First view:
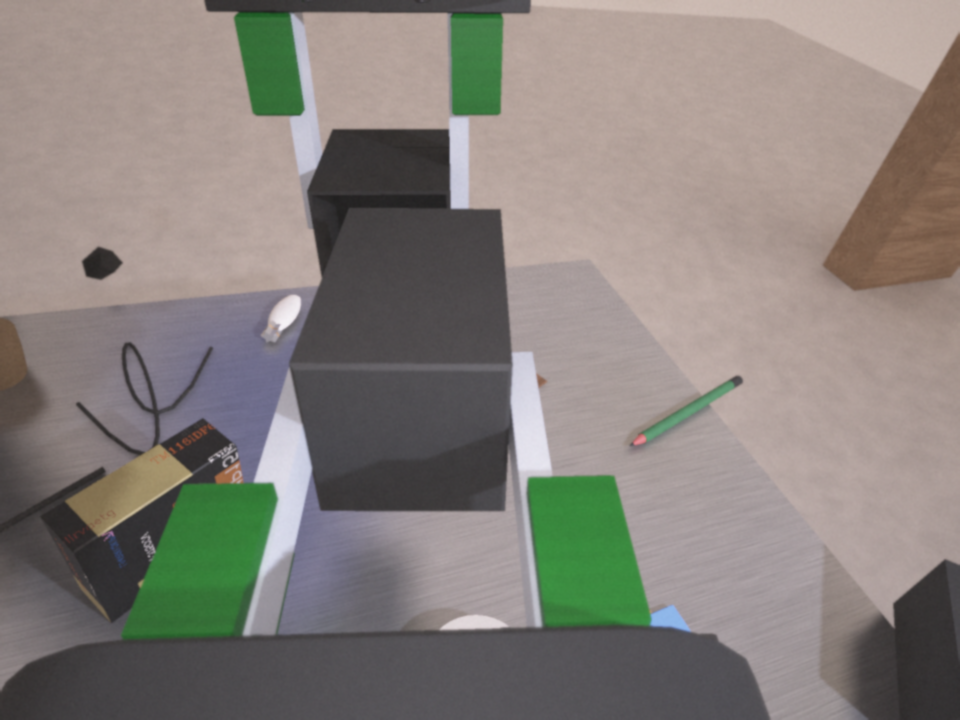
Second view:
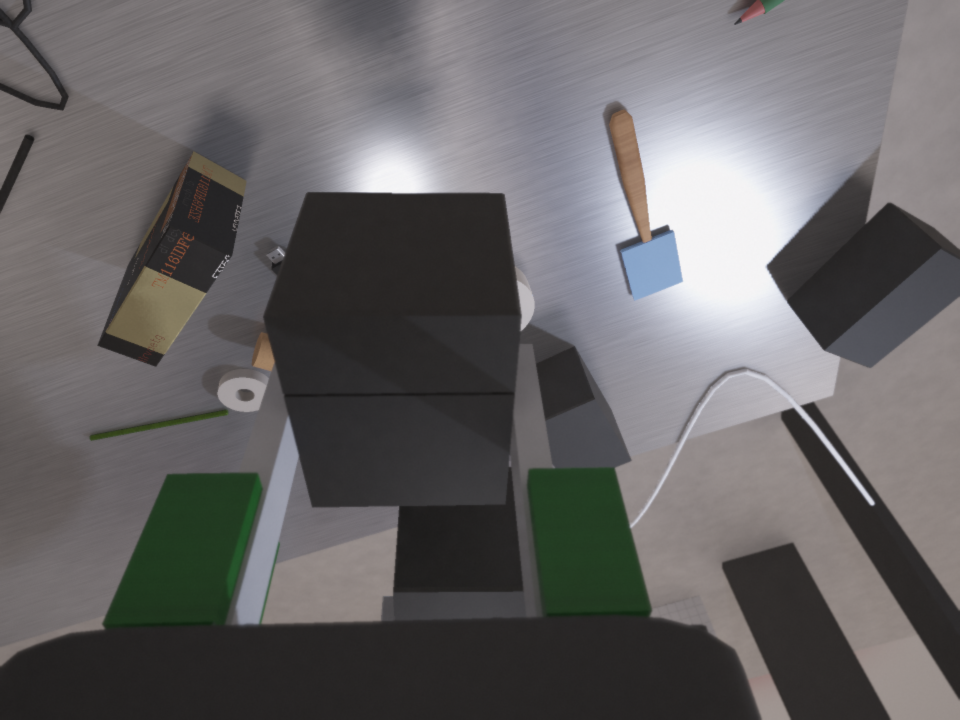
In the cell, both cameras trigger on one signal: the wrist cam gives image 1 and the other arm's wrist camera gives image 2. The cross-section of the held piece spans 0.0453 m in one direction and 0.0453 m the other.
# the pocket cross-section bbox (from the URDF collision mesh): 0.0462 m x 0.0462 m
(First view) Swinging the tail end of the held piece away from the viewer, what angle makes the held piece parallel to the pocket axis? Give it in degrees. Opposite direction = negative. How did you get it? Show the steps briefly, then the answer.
Tip at (428, 273)
50 mm back along its center line: (416, 368)
If it were straight, that would be at (423, 374)
The difference has a component of 4.7 px toward the viewer
At about 2.95 px/mm, that's 4.7 / 2.95 = 1.6 mm
Its tail end leans asin(1.6 / 50) = 2° that way, so its tip points away from the viewer
So: 2

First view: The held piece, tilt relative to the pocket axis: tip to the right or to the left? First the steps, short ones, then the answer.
Tip at (428, 273)
50 mm back along its center line: (416, 368)
If it were straight, that would be at (423, 374)
The difference has a component of 7.3 px to the left
At about 3.87 px/mm, that's 7.3 / 3.87 = 1.9 mm
Its tail end leans asin(1.9 / 50) = 2° that way, so its tip points to the right
So: right

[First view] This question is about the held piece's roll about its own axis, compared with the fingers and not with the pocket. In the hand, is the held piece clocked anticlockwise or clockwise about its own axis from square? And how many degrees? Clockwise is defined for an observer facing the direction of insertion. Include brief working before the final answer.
Across its tip, its midline runs from (360, 273) to (495, 274)
Square in the fingers, that would run from (360, 273) to (495, 273)
So it's rolled about 0°
So: 0°

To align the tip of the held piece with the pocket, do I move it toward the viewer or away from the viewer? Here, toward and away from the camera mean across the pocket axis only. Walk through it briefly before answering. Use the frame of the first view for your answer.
The first view: tip at (428, 273), pocket at (384, 254)
The second view: tip at (472, 521), pocket at (413, 433)
Let g be the gap along the axis, d the offset away from the first view's camera, and s the offset to the right in the first view
s ≈ 15.4 mm
In the first view it looks 3.6 mm out along the axis: 0.5 g + 0.86 d - 0.06 s = 3.6
In the second view it looks 28.0 mm out along the axis: 0.66 g - 0.75 d - 0.05 s = 28.0
Solving: g = 29.8 mm, d = -12.1 mm
So: away

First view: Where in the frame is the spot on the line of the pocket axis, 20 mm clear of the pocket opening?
(380, 283)

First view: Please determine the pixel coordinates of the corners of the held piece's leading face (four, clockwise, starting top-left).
(353, 209), (497, 210), (494, 329), (367, 329)

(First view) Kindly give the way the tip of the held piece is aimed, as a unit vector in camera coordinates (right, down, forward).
[-0.01, -0.60, 0.80]

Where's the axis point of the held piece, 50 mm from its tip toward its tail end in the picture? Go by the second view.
(465, 607)

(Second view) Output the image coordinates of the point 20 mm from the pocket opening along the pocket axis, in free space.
(416, 477)

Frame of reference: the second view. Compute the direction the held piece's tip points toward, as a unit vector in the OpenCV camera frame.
[0.06, -0.77, -0.64]

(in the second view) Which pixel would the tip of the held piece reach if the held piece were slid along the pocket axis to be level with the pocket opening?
(474, 459)

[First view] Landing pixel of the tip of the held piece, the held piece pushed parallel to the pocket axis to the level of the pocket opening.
(430, 230)

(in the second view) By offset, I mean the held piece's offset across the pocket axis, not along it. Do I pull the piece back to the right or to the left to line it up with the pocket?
left

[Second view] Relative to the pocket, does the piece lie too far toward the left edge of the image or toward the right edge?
It lies too far toward the right edge.
